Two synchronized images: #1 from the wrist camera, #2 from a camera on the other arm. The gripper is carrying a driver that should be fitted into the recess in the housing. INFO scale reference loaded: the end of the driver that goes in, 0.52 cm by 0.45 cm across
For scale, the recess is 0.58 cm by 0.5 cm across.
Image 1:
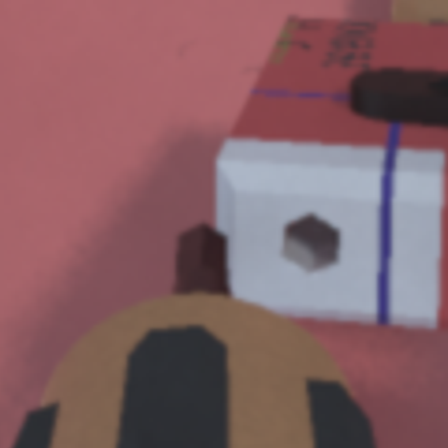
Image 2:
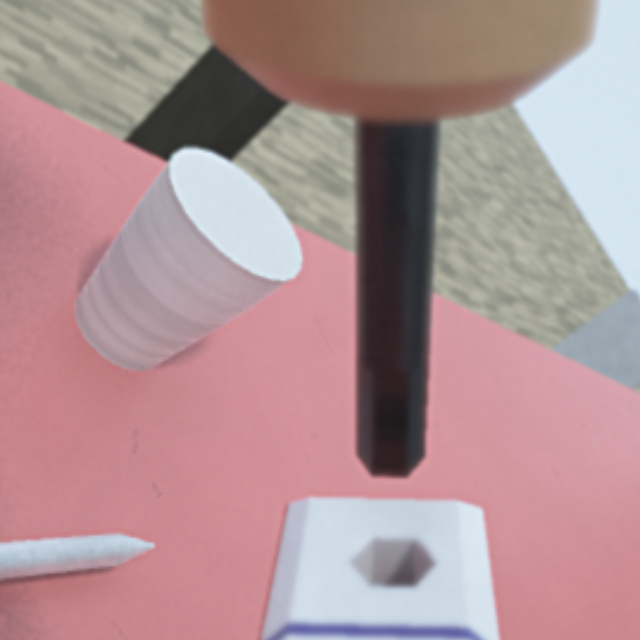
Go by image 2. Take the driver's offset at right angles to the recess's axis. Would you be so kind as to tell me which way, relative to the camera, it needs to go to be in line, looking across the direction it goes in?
Toward the camera
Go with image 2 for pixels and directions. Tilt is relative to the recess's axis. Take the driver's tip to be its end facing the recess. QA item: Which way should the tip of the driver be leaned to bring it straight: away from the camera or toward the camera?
The tip should be leaned 10° toward the camera.
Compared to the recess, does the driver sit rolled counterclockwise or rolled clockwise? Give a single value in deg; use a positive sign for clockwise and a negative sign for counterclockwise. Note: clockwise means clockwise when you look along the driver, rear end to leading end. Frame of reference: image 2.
1
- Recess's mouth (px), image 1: [310, 244]
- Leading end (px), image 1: [202, 247]
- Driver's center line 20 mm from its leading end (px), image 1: [200, 353]
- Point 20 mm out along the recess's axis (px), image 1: [282, 347]
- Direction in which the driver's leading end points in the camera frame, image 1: [0.02, -0.21, 0.98]
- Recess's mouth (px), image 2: [392, 559]
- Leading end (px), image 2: [390, 459]
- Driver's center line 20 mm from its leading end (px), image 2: [395, 224]
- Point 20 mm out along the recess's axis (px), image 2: [399, 278]
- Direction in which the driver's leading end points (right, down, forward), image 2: [-0.02, 0.86, 0.51]
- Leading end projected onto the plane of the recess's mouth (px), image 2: [390, 478]
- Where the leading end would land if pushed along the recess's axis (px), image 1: [205, 240]
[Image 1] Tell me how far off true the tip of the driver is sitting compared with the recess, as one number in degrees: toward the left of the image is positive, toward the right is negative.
9°
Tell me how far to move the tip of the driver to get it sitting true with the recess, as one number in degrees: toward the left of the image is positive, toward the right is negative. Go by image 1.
-9°
